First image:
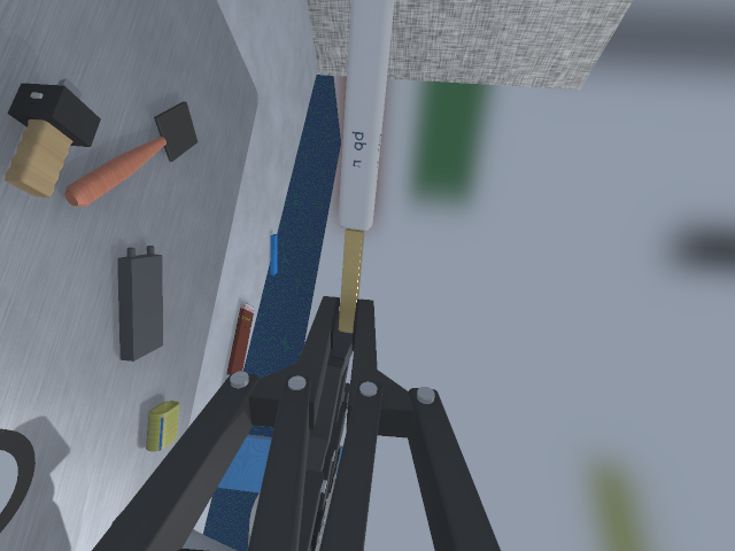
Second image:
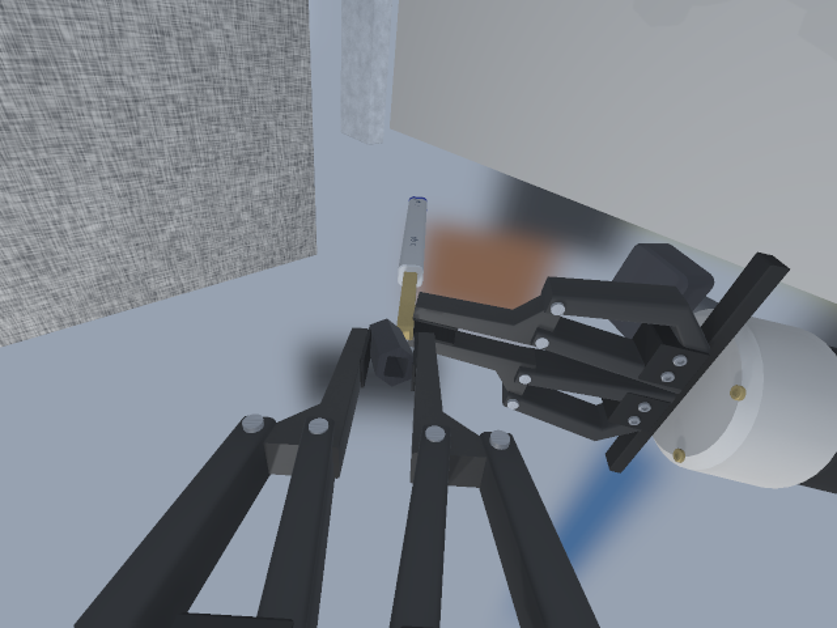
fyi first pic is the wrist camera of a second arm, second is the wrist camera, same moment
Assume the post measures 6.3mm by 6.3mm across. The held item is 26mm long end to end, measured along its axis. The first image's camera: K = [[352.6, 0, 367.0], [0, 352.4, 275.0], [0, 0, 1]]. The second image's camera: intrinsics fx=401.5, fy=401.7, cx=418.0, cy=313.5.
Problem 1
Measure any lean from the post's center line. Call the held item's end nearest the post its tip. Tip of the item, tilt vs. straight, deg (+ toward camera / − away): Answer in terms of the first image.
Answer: -12°
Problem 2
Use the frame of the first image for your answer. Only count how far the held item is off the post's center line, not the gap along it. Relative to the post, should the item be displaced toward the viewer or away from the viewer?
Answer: Toward the viewer
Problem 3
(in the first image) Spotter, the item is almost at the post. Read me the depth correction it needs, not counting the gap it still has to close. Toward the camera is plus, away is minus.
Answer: +7.7 mm
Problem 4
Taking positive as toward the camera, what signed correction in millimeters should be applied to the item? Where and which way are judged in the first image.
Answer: +7.7 mm
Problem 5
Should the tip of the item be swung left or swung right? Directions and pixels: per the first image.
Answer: It should be swung left.
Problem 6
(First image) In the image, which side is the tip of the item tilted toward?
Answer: Right
